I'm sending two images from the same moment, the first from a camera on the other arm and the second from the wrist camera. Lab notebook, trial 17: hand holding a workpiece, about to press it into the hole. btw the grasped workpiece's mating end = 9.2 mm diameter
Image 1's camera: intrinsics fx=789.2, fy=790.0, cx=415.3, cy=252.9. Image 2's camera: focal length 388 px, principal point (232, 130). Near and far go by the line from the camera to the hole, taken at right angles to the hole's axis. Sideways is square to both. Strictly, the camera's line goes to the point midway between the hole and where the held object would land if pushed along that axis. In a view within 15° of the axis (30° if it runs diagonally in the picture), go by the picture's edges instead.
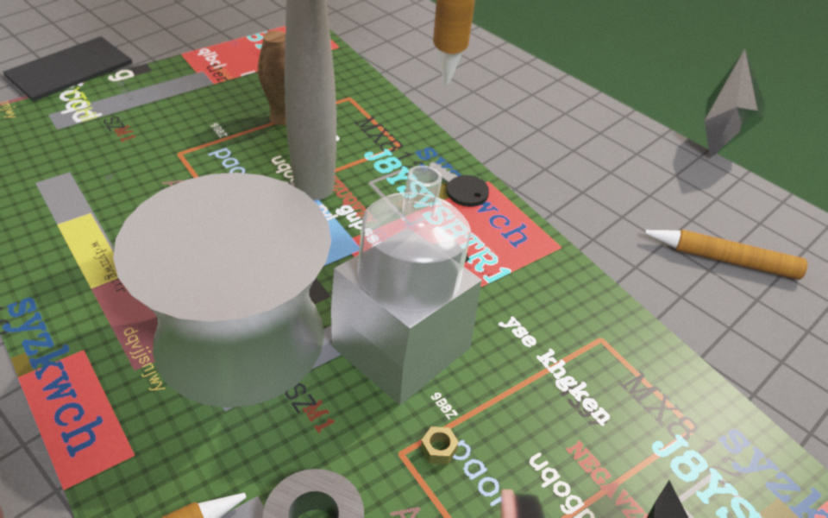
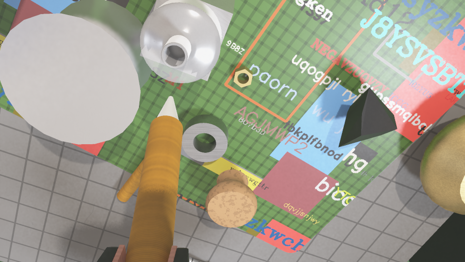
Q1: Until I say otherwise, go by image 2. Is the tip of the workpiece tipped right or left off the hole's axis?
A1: Left

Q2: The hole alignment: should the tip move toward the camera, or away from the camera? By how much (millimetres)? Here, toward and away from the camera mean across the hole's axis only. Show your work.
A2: Image 2: tip at (170, 98), hole at (174, 55)
Image 1: tip at (446, 82), hole at (425, 174)
Let g be the gap along the axis, d the offset away from image 2's camera, and s the offset to the right in image 2
s ≈ 6.0 mm
In image 2 it looks 14.4 mm out along the axis: 0.28 g + 0.96 d - 0.06 s = 14.4
In image 1 it looks 31.0 mm out along the axis: 0.82 g - 0.41 d - 0.39 s = 31.0
Solving: g = 42.2 mm, d = 3.1 mm
Answer: Toward, 3.1 mm

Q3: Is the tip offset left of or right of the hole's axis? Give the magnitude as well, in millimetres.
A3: Right, 6.0 mm

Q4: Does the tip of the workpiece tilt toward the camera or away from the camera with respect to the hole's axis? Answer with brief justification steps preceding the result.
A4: Tip at (170, 98)
50 mm back along its center line: (156, 203)
If it were straight, that would be at (144, 163)
The difference has a component of 36.8 px away from the camera
At about 3.13 px/mm, that's 36.8 / 3.13 = 11.8 mm
Its tail end leans asin(11.8 / 50) = 14° that way, so its tip points toward the camera
Answer: Toward

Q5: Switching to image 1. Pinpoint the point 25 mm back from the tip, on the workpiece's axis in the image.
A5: (453, 21)

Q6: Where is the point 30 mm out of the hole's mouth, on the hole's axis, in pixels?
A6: (436, 103)

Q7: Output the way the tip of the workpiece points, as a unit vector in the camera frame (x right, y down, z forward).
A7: [-0.05, 0.55, 0.84]

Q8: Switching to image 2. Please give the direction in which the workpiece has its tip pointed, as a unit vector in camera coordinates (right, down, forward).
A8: [-0.04, -0.66, 0.75]

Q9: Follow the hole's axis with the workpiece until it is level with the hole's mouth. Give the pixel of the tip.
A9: (183, 67)

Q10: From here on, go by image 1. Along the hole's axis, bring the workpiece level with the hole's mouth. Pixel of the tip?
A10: (429, 186)

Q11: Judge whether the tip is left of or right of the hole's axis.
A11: Right
